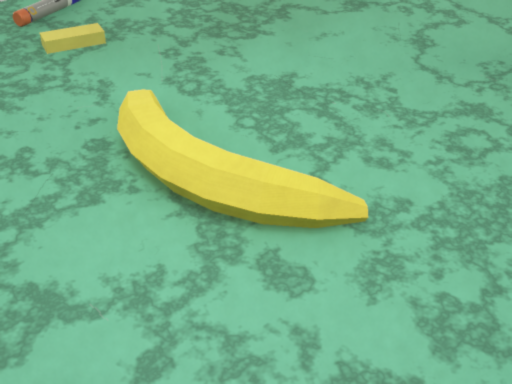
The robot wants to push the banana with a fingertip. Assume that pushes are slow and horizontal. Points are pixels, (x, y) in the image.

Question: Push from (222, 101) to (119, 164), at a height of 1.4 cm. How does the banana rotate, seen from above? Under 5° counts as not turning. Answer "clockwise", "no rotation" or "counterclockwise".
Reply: counterclockwise

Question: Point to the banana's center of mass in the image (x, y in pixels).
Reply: (198, 158)
